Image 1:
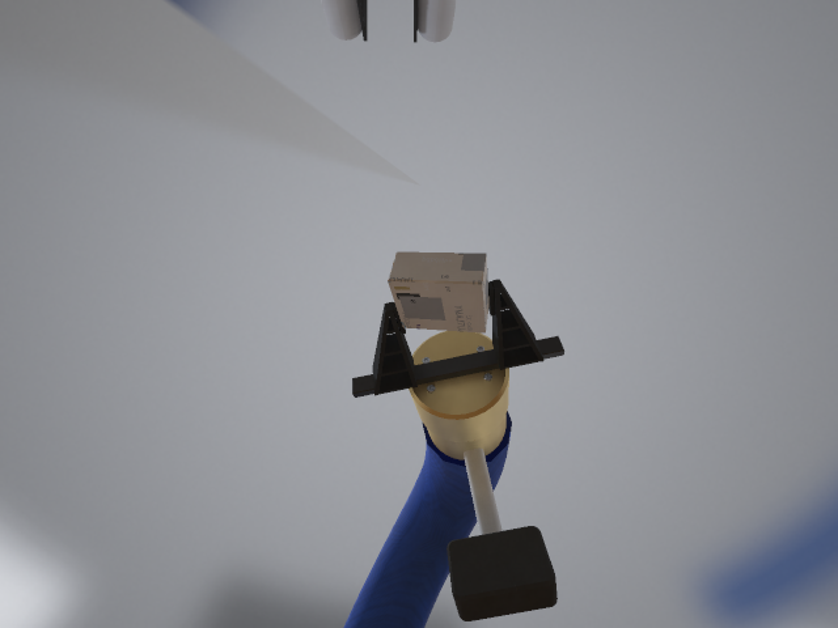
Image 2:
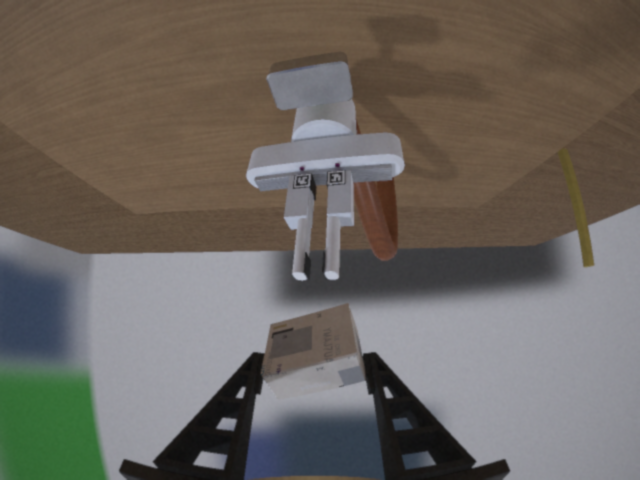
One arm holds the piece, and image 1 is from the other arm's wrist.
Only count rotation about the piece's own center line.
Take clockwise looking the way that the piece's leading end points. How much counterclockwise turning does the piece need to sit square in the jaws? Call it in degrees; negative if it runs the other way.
-19
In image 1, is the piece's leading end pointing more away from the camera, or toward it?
Toward
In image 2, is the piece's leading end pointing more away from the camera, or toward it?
Away
